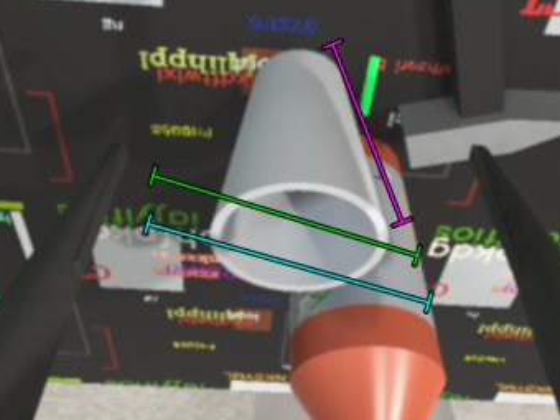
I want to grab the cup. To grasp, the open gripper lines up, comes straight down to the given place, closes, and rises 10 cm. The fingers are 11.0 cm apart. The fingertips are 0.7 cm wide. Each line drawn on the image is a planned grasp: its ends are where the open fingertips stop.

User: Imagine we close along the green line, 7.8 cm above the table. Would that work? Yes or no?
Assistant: Yes
